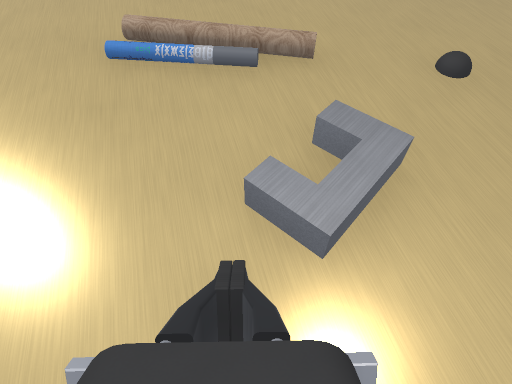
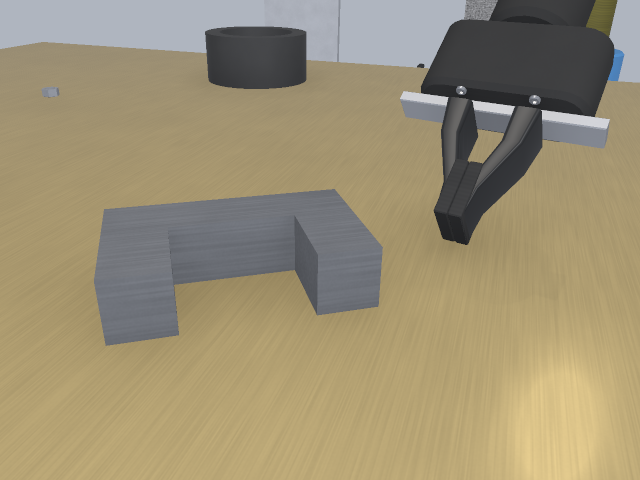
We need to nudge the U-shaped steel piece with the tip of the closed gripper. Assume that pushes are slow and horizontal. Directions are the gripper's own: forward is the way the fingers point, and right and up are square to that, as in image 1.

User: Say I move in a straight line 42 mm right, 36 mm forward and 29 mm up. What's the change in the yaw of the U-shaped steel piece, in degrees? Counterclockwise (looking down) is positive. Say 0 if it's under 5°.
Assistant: 0

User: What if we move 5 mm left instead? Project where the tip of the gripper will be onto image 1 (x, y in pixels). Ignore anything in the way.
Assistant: (223, 284)

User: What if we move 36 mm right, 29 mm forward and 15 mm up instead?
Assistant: (297, 235)
